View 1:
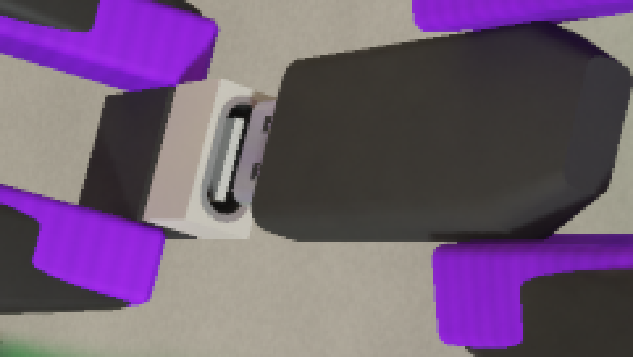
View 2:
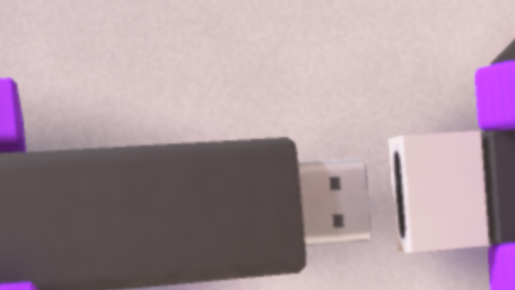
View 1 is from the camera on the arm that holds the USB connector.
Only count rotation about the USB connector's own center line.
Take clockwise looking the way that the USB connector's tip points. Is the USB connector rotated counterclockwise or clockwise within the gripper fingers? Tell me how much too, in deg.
21.0 deg clockwise
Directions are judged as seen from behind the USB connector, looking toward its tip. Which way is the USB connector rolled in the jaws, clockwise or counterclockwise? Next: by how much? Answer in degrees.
21.0 deg clockwise
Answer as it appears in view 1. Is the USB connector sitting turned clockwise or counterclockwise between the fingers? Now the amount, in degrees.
21.0 deg clockwise
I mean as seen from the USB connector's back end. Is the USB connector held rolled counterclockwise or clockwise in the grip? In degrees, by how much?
21.0 deg clockwise
